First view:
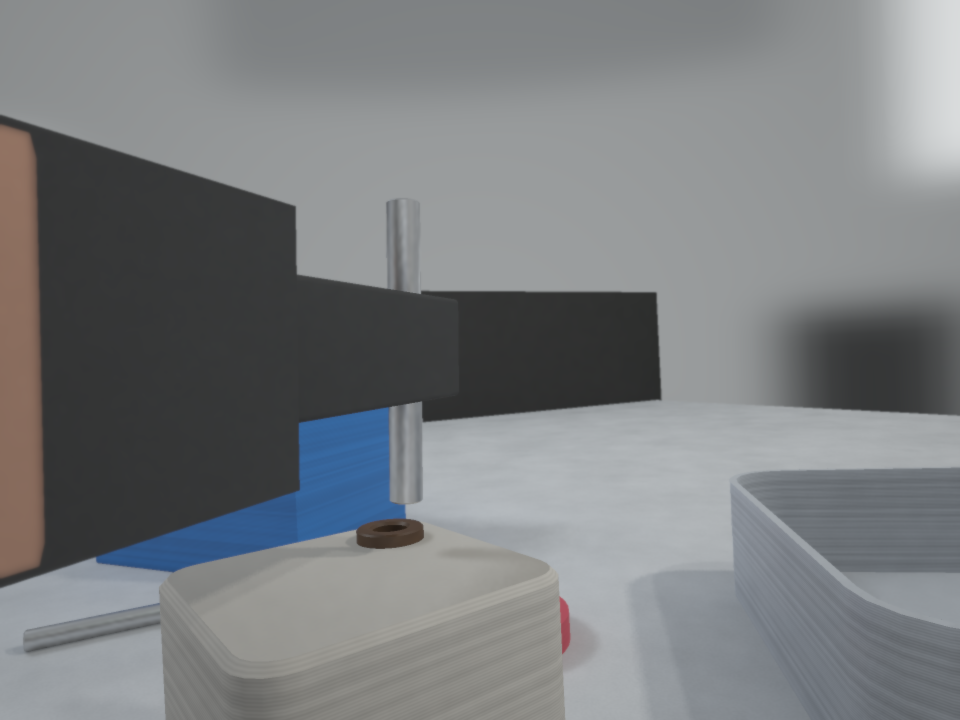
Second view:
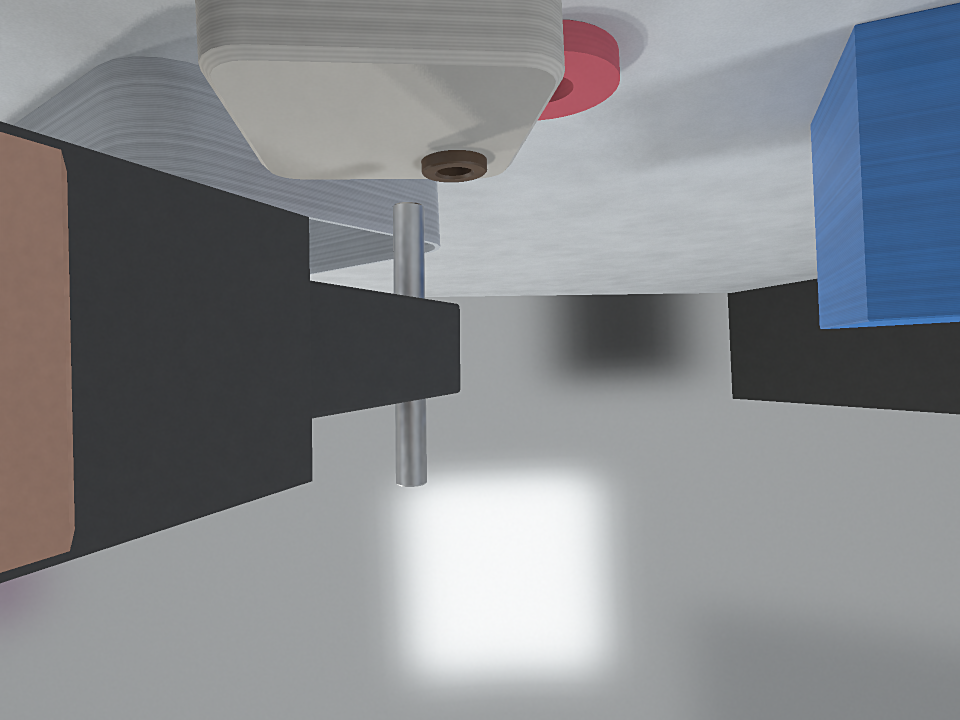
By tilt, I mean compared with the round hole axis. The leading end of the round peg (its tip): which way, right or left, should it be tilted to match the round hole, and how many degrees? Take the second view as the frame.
Left, 2.2°

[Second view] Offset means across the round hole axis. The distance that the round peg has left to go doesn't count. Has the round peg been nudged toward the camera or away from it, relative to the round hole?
Toward it

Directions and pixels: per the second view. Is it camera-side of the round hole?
Yes.

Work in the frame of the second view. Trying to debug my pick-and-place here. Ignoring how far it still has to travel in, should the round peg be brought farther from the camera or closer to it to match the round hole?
Farther

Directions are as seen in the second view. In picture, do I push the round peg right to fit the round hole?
Yes

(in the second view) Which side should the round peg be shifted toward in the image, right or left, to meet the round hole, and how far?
Right, 11.4 mm
